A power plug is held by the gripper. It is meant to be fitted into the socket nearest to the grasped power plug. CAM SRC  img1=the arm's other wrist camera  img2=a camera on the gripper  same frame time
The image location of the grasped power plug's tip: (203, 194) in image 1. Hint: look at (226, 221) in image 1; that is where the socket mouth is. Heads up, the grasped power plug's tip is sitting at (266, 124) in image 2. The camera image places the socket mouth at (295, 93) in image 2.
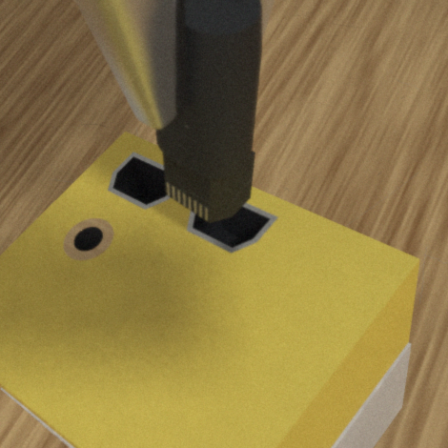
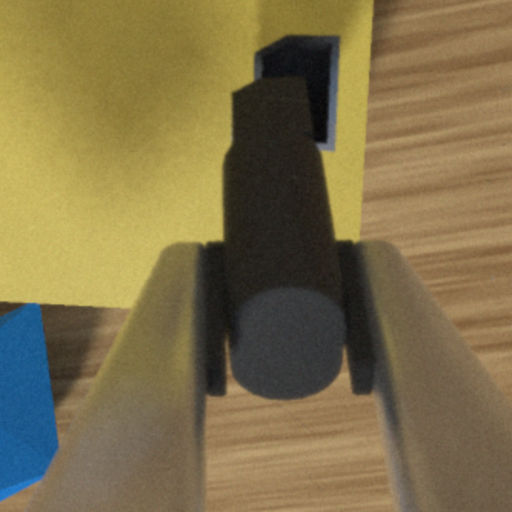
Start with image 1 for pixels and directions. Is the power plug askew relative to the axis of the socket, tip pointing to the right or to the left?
Left
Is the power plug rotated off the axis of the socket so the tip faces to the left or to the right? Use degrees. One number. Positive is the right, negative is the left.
-12
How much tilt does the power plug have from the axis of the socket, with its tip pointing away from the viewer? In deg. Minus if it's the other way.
+6
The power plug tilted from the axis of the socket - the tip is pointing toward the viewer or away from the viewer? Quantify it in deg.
6° away
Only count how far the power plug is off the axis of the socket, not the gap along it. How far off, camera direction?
2.3 mm too close to the camera.
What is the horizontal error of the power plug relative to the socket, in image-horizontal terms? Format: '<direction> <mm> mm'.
left 2.9 mm
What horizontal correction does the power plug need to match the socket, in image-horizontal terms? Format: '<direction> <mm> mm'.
right 2.9 mm
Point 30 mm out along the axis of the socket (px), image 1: (193, 103)
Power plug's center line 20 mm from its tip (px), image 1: (203, 111)
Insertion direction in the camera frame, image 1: [0.22, 0.47, 0.86]
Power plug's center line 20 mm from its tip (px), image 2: (275, 222)
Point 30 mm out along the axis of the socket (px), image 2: (292, 186)
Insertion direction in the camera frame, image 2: [0.10, -0.34, 0.94]
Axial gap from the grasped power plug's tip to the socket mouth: 11.8 mm
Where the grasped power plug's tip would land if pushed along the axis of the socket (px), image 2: (270, 92)
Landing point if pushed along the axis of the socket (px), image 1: (215, 233)
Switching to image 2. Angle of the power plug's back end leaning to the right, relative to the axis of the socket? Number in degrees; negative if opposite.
+6
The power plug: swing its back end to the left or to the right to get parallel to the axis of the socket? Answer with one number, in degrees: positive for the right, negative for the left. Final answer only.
-6
